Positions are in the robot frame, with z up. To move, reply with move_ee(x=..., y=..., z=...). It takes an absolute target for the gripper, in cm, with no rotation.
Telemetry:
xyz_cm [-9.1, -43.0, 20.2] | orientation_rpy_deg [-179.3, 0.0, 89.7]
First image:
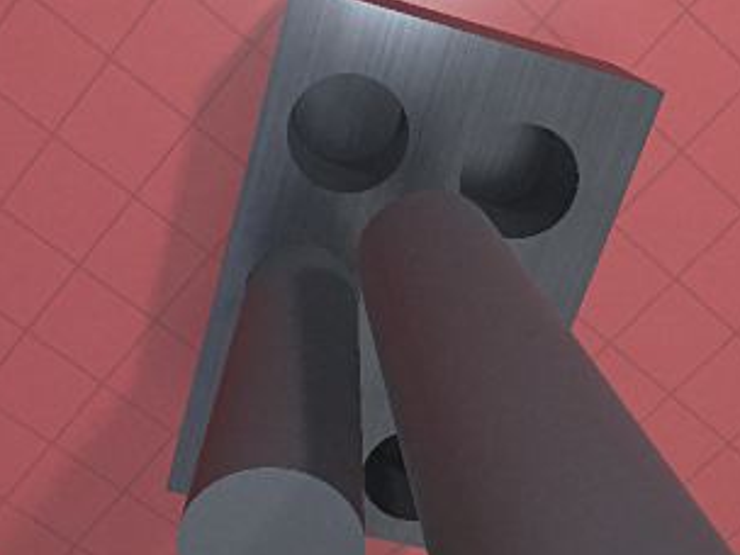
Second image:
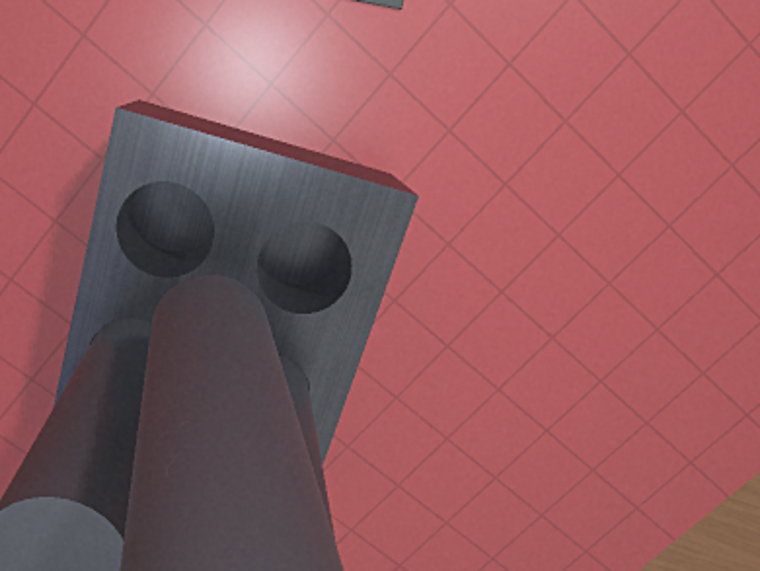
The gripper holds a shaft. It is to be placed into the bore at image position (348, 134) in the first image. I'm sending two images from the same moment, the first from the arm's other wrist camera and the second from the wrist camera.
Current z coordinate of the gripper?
20.2

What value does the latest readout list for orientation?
[-179.3, 0.0, 89.7]
